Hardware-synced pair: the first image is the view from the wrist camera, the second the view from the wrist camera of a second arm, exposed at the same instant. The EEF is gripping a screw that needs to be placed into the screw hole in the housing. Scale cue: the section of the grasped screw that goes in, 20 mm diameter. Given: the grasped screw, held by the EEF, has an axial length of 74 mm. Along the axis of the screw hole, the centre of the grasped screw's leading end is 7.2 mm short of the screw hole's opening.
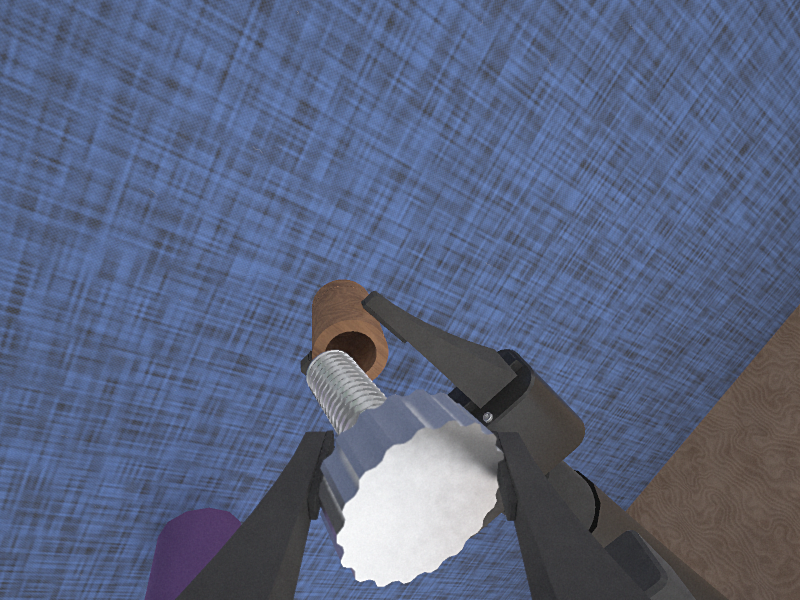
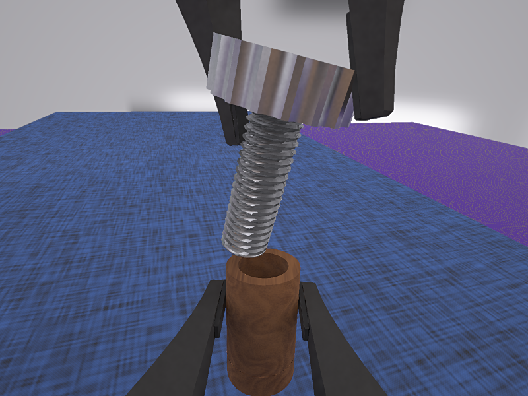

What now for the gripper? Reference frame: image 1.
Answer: Swing the screw's back end 17 degrees to the left, pivoting on its tip. Shift the screw 9.0 mm to the right and 2.2 mm nearer to the camera. Then slide it straight in.
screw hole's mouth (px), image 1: (350, 354)
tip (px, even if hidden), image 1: (329, 371)
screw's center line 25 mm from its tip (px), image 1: (354, 404)
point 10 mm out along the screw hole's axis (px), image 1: (353, 366)
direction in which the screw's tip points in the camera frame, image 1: [-0.46, -0.31, 0.83]
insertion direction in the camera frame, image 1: [-0.19, -0.34, 0.92]
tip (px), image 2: (244, 243)
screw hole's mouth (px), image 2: (263, 264)
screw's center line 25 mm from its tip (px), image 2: (257, 192)
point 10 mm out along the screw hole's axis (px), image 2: (263, 242)
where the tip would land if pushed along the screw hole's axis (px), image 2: (244, 259)
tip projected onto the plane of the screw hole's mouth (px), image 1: (329, 363)
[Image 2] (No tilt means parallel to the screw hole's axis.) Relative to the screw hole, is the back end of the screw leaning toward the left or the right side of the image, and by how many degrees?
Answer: Toward the right side, 12 degrees
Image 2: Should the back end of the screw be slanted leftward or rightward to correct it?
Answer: It should be slanted leftward.
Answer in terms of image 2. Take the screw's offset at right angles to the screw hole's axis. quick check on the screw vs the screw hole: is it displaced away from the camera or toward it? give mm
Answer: away from the camera, 4.4 mm
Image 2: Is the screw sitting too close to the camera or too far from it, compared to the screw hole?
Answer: Too far
